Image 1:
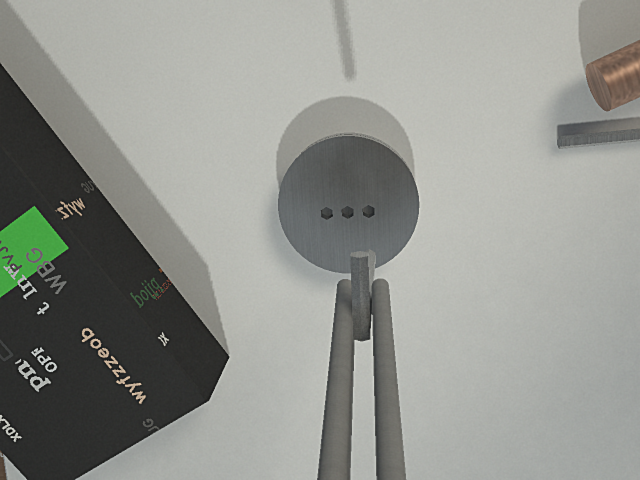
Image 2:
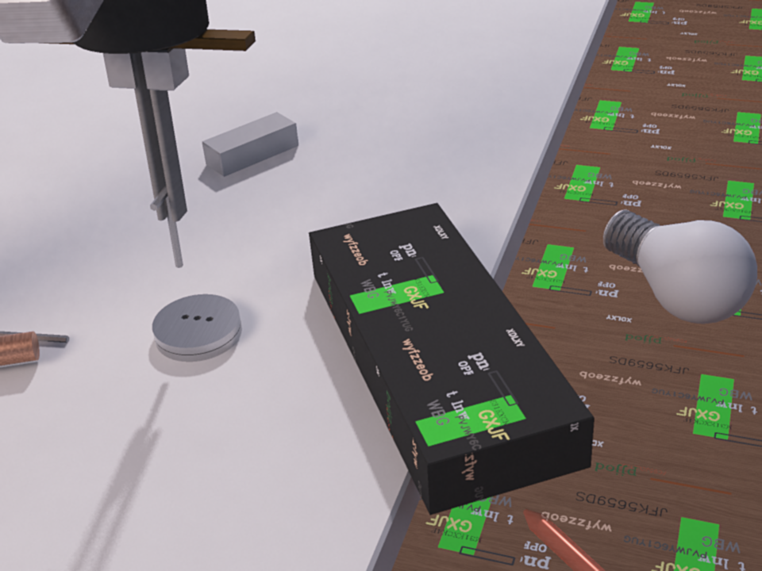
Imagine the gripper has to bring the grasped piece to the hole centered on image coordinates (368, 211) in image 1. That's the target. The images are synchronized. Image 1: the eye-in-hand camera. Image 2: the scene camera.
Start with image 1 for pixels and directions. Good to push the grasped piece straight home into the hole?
Not yet. Swing the grasped piece's back end 2.1 degrees to the right, pivoting on its leading end. Move the grasped piece 5.7 mm toward the top of the picture. Then guide it straight in.
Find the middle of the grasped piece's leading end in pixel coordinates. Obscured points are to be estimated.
(369, 255)
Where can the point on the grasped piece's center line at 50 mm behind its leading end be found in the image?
(361, 332)
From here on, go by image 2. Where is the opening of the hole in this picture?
(185, 316)
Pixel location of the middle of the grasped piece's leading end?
(179, 266)
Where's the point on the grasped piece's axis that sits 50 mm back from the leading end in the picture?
(166, 187)
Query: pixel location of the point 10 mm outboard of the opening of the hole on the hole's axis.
(182, 302)
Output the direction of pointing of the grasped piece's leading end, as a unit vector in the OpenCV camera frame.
[0.03, 0.81, 0.59]
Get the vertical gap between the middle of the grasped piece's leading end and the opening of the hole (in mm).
30.6 mm
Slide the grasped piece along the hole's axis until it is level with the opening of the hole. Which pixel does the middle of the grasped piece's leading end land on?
(189, 310)
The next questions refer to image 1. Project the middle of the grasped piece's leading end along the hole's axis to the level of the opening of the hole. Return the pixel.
(368, 227)
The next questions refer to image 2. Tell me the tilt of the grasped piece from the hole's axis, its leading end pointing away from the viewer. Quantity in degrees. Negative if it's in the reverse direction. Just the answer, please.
+0.7
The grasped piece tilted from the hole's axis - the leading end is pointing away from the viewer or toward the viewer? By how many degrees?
away, 0.7 degrees
